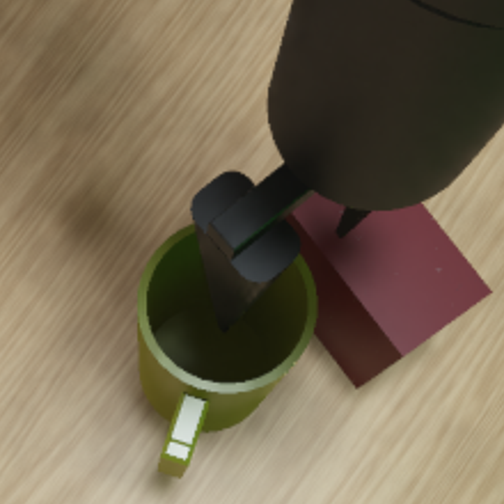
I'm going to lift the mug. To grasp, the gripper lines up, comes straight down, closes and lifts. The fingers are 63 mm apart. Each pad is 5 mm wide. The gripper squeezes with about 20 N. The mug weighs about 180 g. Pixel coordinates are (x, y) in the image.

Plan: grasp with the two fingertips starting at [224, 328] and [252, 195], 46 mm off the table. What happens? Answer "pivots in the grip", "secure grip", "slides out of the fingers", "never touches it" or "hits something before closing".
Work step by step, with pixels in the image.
Way in: clear.
The fingers overlap it by 37 mm from their tips.
Width at the pads: 4 mm
Once gripped, the pads press on it about 5° from head-on.
Weight: about 180 g
Center of mass: [208, 357], 39 mm horizontally from the middle of where it's gripped
The pads can hold that.
Answer: secure grip
